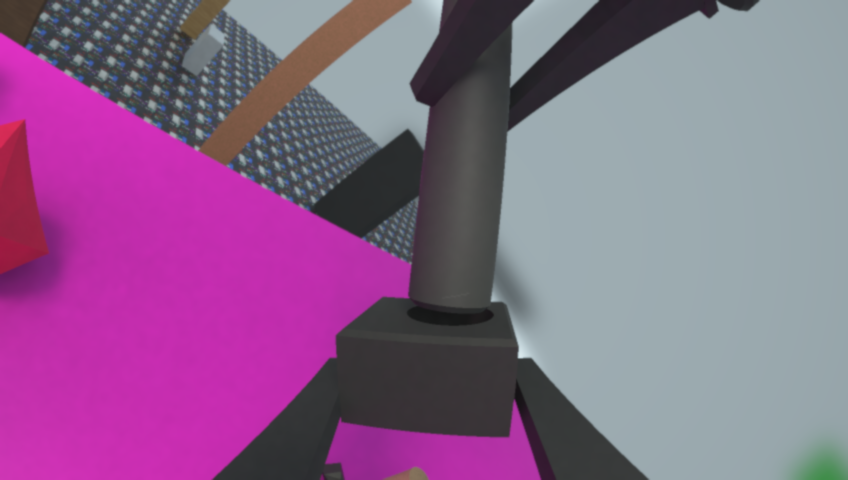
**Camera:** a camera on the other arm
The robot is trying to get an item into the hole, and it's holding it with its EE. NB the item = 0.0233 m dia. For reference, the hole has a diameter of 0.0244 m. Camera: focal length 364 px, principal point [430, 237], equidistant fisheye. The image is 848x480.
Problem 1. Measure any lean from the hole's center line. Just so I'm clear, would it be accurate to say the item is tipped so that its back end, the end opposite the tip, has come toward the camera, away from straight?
No
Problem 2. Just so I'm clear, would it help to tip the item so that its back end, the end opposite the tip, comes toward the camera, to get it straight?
Yes
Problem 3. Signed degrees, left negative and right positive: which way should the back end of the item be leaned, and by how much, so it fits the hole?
-5°
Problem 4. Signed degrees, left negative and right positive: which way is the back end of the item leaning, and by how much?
+5°
